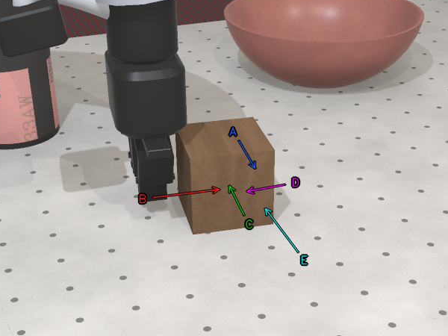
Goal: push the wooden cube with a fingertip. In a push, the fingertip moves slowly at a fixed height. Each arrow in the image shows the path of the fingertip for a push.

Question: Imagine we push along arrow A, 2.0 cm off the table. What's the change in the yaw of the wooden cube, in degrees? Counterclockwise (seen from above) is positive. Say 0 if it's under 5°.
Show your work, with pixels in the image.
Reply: The push goes from [238, 140] to [255, 168].
In the image, it goes mostly down.
The center of mass is at [223, 174]. Projected to the push's height, it's at [223, 184].
The push's line passes right of the center of mass.
Pushing down, right of the center of mass, turns it clockwise.
Answer: -39
